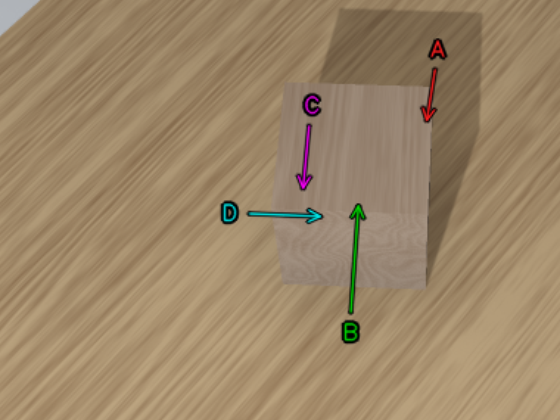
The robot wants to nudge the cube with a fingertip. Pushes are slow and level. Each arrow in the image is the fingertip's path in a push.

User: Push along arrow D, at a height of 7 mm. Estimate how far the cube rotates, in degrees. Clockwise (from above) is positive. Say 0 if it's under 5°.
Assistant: 0
